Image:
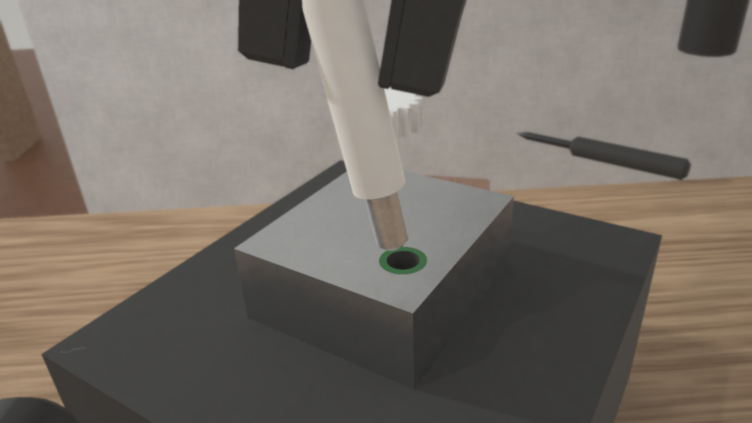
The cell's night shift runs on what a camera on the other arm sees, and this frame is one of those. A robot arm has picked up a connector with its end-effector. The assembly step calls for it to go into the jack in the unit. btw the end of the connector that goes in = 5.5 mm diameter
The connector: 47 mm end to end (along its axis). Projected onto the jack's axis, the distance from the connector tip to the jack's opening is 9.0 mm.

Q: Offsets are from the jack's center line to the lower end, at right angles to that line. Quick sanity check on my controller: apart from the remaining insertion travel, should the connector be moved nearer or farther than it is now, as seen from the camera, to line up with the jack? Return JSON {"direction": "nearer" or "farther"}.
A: {"direction": "farther"}
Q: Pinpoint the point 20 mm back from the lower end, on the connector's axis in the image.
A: (366, 134)
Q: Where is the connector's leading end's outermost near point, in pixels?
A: (393, 250)
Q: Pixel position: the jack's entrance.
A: (403, 260)
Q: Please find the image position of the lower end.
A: (393, 244)
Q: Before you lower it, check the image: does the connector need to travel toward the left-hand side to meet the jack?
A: No
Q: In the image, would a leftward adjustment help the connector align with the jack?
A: No
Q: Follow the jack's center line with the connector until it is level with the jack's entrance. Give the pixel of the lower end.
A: (395, 287)
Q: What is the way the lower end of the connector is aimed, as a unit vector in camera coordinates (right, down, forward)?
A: [0.22, 0.87, 0.45]
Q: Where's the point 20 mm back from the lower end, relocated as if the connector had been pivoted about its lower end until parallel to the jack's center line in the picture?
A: (389, 133)
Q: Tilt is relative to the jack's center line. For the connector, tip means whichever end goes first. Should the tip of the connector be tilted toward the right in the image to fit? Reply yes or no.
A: no
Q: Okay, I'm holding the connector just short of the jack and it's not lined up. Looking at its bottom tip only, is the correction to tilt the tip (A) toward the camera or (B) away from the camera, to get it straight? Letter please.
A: B
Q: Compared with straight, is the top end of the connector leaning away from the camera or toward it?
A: Away
